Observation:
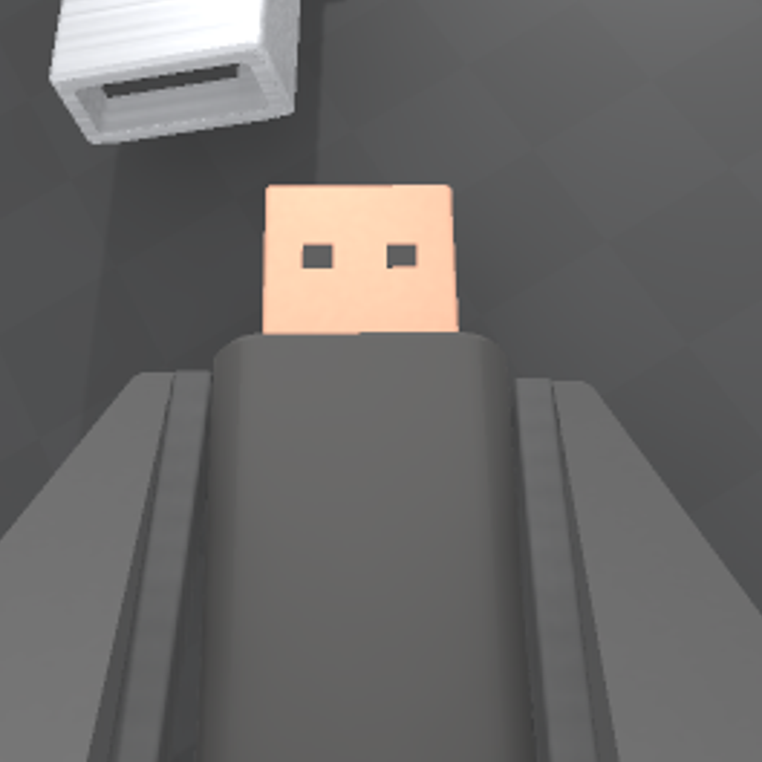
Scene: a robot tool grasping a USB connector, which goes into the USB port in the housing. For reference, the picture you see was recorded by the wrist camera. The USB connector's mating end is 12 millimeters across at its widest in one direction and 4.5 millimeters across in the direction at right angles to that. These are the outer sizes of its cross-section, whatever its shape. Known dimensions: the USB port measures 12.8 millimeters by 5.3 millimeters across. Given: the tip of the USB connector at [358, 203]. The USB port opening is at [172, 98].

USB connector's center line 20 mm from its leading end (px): [361, 478]
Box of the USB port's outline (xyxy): [72, 60, 271, 134]

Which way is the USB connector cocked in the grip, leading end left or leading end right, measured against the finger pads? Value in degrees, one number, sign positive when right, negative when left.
-2
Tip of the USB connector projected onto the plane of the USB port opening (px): [361, 90]

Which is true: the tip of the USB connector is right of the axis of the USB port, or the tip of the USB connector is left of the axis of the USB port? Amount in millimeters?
13.0 mm right

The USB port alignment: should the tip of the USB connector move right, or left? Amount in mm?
13.0 mm left

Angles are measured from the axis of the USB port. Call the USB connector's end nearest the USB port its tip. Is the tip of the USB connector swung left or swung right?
It's swung left.

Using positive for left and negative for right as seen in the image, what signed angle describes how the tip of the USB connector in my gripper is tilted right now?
2°

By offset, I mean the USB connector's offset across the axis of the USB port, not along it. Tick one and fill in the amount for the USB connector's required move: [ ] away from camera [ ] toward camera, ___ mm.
Away from camera, 2.3 mm

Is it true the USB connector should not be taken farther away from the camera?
No
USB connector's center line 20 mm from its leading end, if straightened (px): [350, 478]

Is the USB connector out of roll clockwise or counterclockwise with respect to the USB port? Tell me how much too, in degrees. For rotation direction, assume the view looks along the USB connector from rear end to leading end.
16 deg clockwise

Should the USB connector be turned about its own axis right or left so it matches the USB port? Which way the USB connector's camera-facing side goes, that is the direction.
Left
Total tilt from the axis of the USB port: 2 deg
